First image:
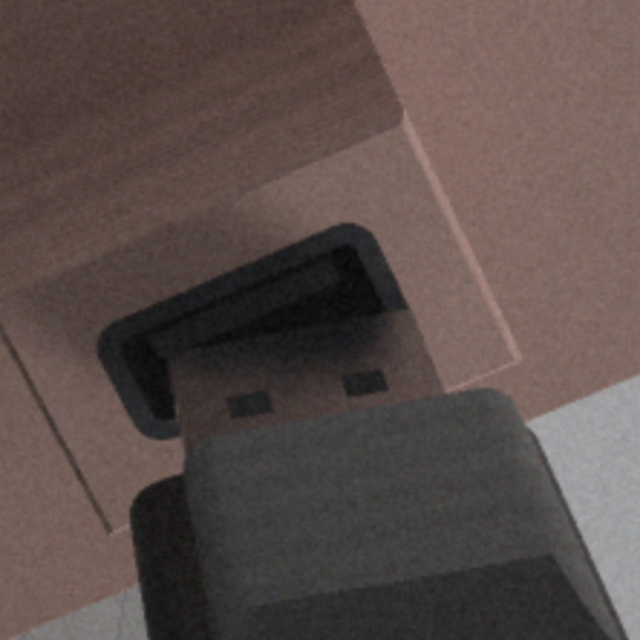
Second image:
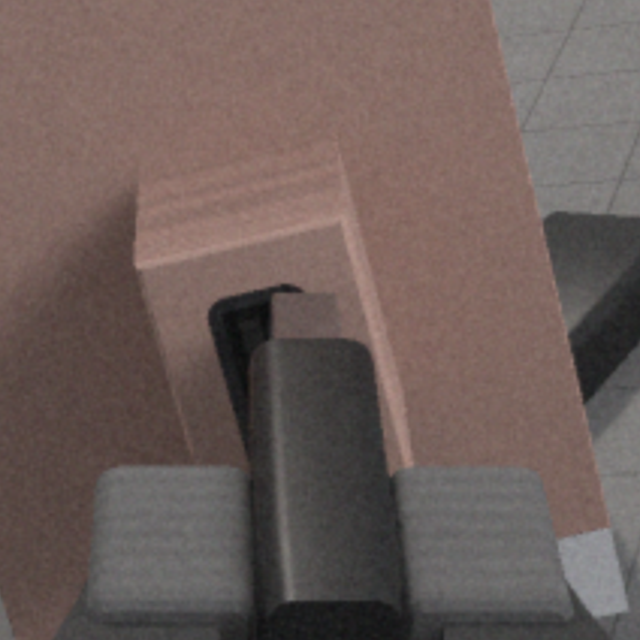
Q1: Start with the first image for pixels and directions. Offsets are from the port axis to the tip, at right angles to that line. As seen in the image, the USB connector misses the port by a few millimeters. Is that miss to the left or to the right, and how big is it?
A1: To the right, 1 mm
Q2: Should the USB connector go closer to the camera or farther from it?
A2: Closer
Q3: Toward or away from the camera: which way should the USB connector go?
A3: Toward the camera
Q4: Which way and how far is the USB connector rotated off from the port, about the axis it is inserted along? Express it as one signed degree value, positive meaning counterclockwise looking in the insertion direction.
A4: -15°
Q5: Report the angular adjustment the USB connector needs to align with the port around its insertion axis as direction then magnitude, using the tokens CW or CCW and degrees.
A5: CCW 15
